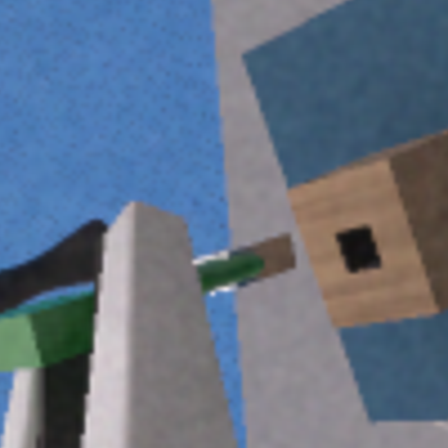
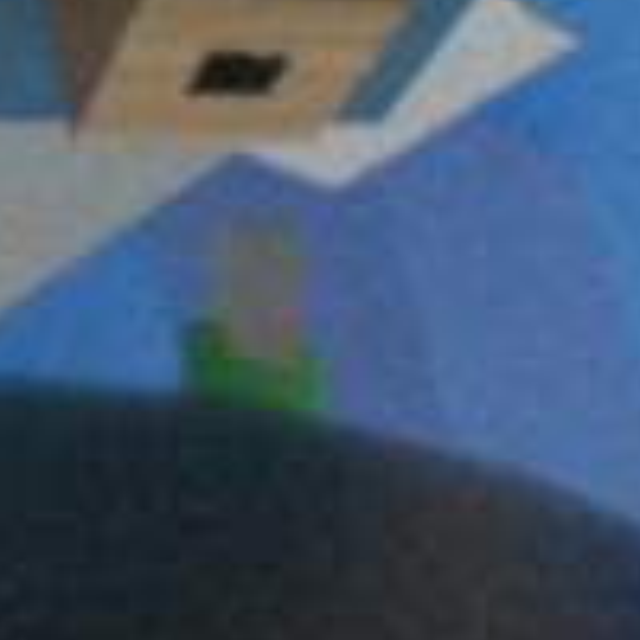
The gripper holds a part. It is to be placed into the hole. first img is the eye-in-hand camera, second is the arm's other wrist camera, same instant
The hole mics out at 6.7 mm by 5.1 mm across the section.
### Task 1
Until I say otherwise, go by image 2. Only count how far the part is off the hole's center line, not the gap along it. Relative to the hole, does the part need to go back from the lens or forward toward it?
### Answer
Forward toward the lens, 3 mm.

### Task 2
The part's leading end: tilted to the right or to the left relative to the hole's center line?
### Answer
right

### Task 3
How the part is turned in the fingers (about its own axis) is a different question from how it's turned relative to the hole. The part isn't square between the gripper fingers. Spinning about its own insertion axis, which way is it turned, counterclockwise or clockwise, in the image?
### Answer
clockwise

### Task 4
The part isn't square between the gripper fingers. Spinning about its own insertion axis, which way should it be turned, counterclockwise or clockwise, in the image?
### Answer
counterclockwise
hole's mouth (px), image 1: (358, 249)
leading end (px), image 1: (279, 251)
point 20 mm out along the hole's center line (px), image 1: (234, 307)
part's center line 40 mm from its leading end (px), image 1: (34, 334)
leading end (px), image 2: (255, 228)
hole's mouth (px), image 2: (238, 74)
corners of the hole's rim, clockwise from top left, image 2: (209, 53), (290, 56), (266, 93), (187, 92)
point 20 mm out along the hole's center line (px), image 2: (301, 306)
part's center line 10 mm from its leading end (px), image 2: (252, 348)
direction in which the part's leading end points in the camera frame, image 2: [0.00, -0.95, 0.32]
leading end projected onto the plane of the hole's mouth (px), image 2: (222, 102)
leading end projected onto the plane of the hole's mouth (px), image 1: (348, 220)

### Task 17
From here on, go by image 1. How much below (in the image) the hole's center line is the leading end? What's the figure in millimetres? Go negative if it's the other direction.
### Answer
-4

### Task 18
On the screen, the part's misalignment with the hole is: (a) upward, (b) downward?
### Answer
(a) upward

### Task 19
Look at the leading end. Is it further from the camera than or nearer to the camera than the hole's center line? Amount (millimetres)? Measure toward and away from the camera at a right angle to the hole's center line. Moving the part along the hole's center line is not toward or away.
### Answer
0 mm
